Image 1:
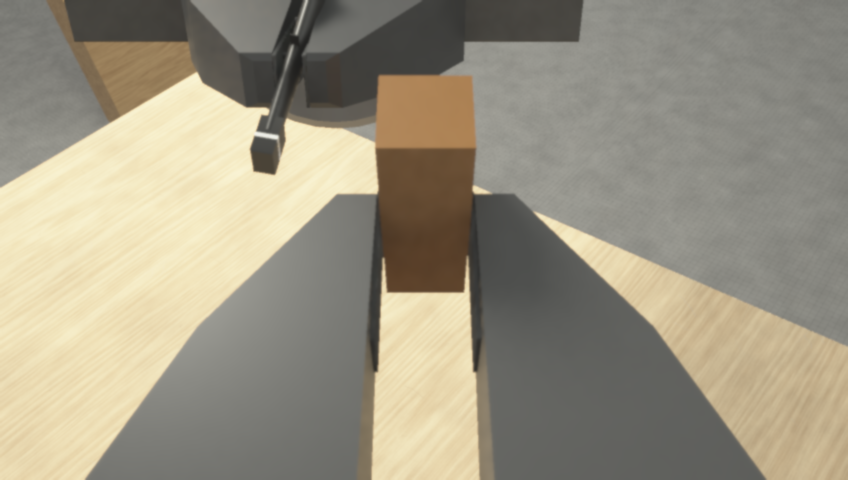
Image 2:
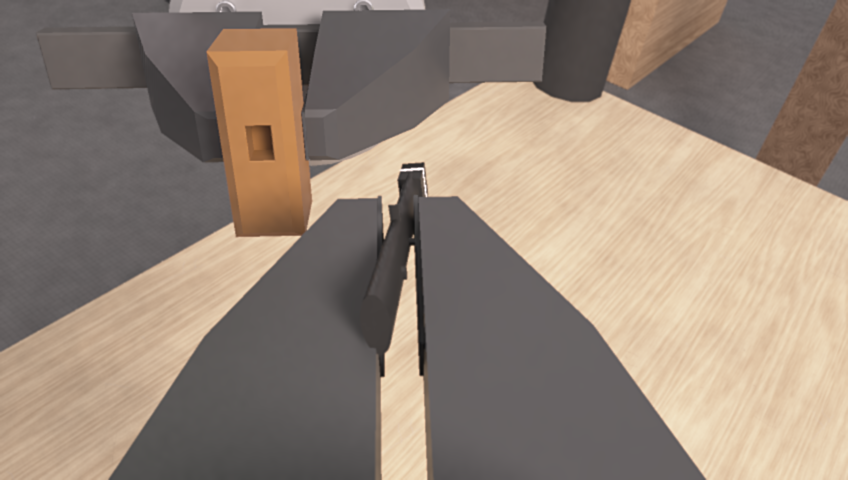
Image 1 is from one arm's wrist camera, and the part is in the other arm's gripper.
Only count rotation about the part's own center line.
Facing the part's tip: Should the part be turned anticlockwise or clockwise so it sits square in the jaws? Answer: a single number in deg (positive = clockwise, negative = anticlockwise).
-6

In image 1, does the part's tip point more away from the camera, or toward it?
Toward

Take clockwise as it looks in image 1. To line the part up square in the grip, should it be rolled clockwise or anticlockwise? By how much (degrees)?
6° anticlockwise

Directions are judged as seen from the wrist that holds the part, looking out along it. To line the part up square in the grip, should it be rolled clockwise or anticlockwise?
Clockwise
